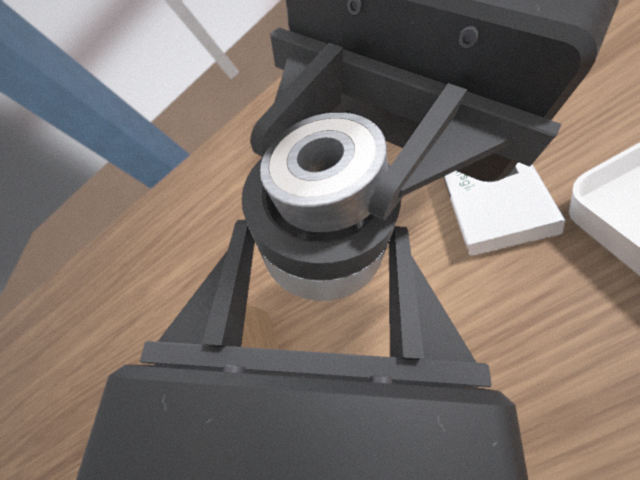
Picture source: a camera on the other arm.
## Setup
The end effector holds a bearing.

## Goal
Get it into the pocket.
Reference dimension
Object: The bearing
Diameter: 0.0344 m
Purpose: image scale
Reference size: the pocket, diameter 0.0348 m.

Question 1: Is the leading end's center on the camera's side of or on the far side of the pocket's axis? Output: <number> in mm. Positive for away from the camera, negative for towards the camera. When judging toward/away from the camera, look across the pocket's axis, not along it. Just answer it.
-0.6

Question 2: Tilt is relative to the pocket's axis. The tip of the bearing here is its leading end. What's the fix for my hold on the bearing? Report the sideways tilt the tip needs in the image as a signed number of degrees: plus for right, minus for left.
-13°

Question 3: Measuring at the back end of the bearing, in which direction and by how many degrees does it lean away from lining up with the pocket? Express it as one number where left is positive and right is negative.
+13°

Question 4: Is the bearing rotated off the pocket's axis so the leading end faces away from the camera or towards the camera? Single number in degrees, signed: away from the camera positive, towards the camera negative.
-3

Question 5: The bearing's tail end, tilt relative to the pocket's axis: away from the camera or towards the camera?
Away
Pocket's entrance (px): (321, 190)
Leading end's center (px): (329, 183)
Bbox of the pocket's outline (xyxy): [265, 150, 376, 238]
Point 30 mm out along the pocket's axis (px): (318, 104)
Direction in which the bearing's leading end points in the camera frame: [0.24, 0.51, 0.82]
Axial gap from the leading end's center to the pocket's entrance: 3.9 mm
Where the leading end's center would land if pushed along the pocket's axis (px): (329, 192)
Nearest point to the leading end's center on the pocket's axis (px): (320, 182)
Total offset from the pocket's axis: 2.7 mm
